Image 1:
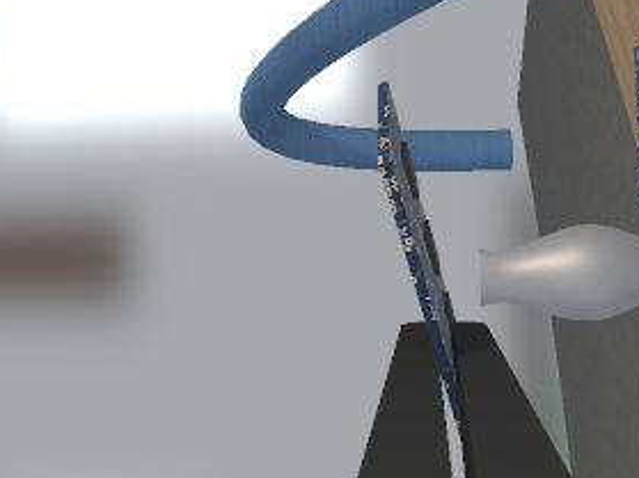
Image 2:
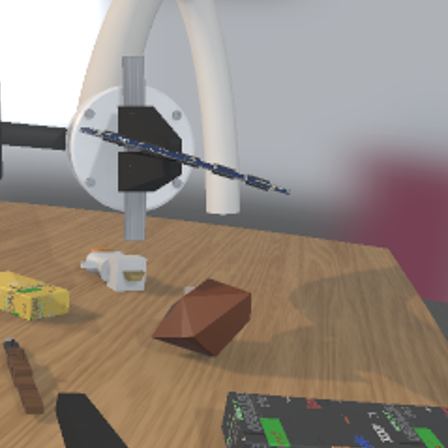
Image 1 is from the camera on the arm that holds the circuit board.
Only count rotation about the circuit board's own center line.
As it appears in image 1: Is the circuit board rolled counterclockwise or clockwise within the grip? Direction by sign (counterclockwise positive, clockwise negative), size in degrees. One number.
15
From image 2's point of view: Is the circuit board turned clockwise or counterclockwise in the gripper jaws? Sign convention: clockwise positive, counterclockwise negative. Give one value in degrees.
15
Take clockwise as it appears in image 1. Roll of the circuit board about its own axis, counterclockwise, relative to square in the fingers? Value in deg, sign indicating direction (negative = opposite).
15
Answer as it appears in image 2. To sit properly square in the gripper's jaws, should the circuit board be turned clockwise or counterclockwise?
Counterclockwise
